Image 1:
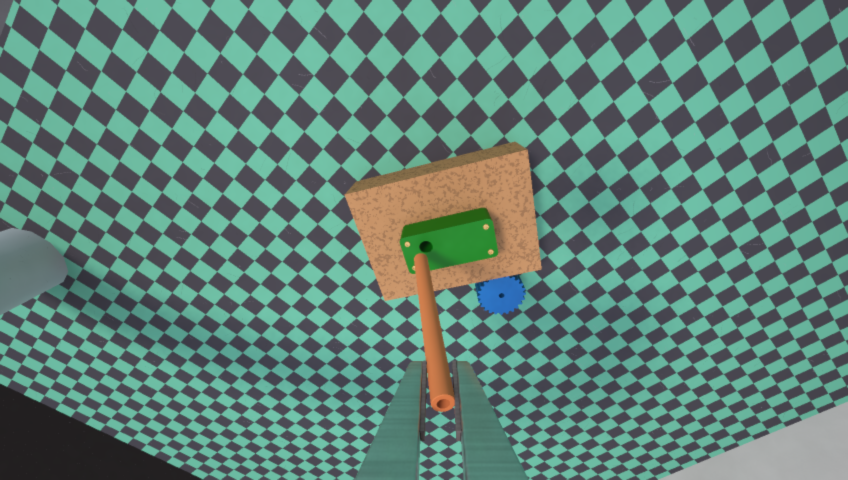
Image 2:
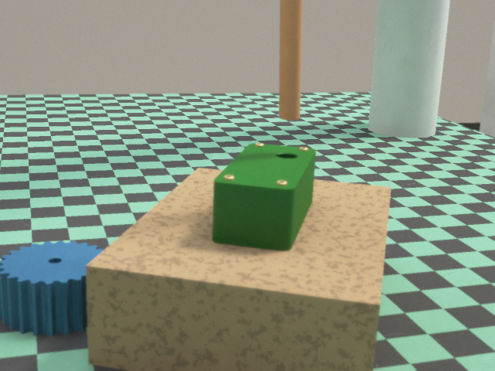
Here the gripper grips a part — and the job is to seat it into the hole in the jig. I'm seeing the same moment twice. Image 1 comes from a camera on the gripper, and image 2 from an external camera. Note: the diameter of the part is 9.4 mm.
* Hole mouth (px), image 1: (425, 247)
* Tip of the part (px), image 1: (420, 259)
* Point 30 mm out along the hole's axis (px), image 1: (424, 267)
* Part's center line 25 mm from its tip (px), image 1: (423, 278)
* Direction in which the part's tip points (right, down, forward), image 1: [-0.10, -0.43, 0.90]
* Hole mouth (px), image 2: (286, 155)
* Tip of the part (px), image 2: (289, 117)
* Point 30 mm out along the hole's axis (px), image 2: (290, 88)
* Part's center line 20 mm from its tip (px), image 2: (290, 72)
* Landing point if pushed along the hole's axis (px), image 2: (287, 153)
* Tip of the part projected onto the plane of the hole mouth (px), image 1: (421, 248)
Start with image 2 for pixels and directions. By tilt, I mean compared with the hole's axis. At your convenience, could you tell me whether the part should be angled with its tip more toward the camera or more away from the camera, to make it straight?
Toward
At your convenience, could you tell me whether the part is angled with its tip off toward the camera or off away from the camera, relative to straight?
Away
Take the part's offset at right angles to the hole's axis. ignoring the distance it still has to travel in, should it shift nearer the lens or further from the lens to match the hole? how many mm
nearer the lens, 3.4 mm
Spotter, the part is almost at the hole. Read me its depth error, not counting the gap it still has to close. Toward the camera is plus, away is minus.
-3.4 mm
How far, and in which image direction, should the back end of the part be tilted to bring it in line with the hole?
2° to the right
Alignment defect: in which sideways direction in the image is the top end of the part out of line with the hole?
Left
